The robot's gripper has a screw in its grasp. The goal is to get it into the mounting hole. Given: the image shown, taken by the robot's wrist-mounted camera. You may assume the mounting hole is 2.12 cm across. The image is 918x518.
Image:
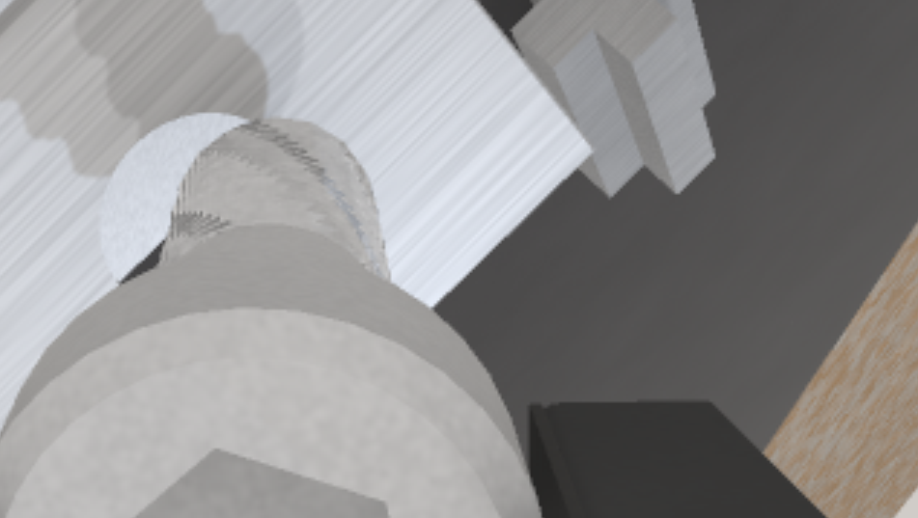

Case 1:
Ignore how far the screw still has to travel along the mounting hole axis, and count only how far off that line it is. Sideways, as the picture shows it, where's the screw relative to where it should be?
Too far right
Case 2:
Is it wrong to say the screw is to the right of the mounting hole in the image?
No
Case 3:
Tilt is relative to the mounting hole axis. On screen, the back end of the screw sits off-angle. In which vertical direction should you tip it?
Down
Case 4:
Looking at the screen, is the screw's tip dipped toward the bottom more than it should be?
Yes
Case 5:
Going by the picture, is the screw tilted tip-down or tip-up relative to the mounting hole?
tip-down
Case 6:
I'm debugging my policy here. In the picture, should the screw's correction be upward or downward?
Downward
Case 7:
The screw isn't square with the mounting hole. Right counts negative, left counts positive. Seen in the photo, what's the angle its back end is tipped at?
21°
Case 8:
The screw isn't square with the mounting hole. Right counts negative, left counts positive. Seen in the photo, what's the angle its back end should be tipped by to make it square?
-21°
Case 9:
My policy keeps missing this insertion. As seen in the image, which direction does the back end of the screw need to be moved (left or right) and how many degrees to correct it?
Right, 21 degrees
